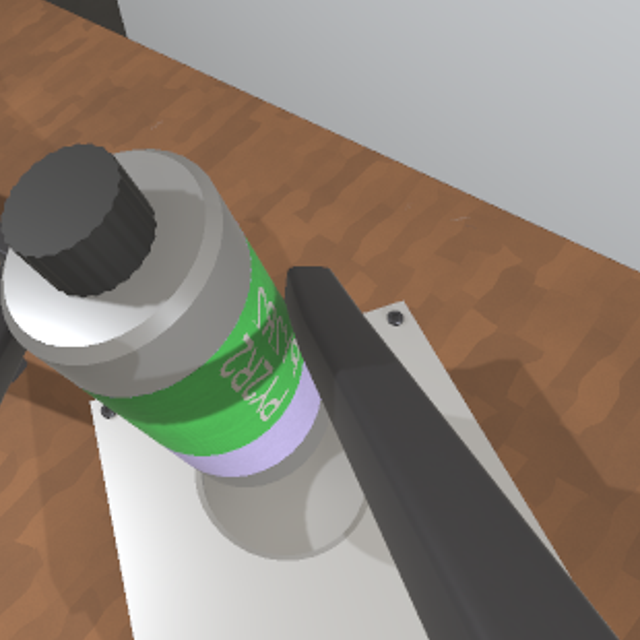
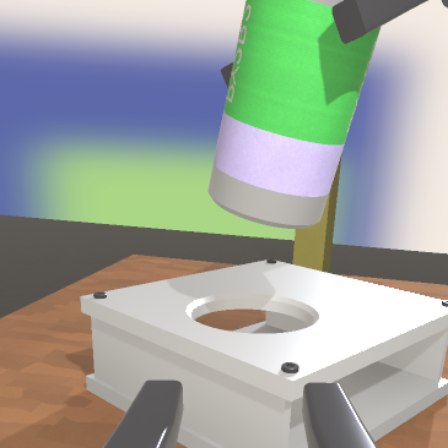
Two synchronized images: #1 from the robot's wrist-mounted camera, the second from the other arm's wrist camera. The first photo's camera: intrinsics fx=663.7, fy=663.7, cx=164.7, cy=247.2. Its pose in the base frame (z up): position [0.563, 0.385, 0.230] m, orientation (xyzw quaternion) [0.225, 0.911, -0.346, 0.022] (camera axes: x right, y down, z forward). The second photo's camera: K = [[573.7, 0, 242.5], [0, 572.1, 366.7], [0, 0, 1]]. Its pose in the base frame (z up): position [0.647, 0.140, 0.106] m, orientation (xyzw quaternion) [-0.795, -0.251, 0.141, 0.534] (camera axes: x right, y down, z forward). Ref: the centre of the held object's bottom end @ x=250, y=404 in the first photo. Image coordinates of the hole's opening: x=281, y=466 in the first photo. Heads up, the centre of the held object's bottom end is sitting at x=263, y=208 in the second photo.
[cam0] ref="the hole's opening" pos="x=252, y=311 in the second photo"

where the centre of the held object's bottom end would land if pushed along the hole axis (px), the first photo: x=263, y=463
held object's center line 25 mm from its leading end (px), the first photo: x=214, y=365
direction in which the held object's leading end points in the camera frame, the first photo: [0.41, 0.52, 0.75]
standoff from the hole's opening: 3.86 cm

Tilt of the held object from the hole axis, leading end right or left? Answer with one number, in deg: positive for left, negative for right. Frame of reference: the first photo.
-13

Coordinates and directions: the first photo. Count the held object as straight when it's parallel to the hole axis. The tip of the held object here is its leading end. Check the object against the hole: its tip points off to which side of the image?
Right
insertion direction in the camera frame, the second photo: [-0.04, 0.92, 0.39]
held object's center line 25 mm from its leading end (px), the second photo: x=282, y=133
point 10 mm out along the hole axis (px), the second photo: x=254, y=285
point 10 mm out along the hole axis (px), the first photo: x=278, y=452

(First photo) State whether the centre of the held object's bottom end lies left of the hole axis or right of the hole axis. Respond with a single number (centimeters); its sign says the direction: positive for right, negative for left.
-0.47

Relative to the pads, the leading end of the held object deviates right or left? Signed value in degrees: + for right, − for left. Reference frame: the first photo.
25

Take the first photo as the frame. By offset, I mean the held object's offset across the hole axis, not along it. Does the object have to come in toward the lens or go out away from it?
in

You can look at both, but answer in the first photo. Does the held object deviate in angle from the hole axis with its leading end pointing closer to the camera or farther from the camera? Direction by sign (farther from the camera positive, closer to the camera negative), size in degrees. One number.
3
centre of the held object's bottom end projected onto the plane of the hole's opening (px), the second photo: x=257, y=315

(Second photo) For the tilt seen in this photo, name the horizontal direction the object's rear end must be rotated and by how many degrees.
Left, 11°

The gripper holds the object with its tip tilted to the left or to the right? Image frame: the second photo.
The tip is tilted to the left.

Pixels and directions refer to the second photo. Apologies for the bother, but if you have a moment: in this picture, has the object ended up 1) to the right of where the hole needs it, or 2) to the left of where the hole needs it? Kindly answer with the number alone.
1

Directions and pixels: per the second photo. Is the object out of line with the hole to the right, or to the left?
right
